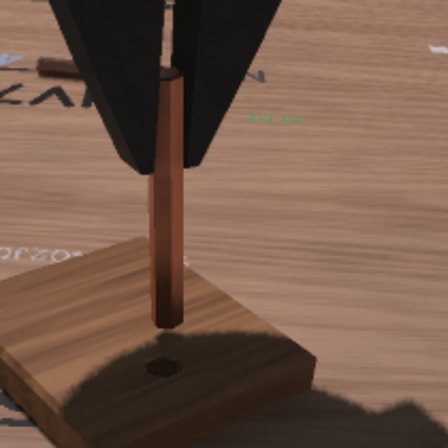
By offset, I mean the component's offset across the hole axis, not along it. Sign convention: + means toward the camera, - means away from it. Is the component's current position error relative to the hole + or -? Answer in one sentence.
The error is -.
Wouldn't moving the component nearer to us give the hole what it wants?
Yes
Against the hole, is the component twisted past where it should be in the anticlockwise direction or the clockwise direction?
anticlockwise
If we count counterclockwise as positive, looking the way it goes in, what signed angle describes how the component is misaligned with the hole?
11°
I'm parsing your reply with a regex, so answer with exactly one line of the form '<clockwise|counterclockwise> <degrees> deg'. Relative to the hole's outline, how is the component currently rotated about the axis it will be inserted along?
counterclockwise 11 deg
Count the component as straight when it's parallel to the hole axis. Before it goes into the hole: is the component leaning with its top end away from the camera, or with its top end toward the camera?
toward
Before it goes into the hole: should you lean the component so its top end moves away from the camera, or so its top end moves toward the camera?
away
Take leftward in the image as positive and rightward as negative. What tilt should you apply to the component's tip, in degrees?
3°
